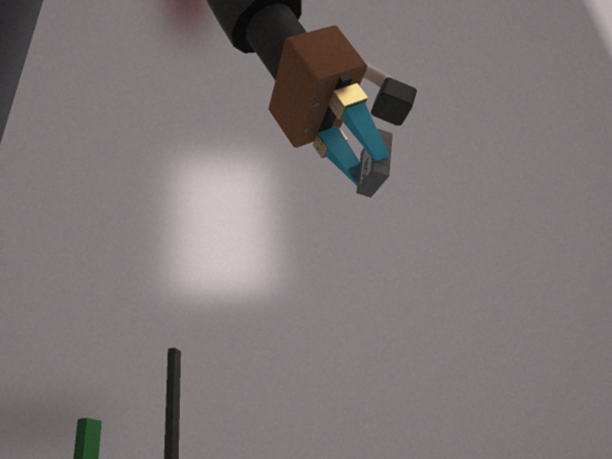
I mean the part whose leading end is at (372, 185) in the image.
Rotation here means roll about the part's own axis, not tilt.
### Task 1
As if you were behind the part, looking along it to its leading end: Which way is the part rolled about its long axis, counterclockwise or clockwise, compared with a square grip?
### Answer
counterclockwise
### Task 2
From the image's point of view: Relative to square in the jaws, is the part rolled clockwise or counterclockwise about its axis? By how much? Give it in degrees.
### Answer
5 degrees clockwise
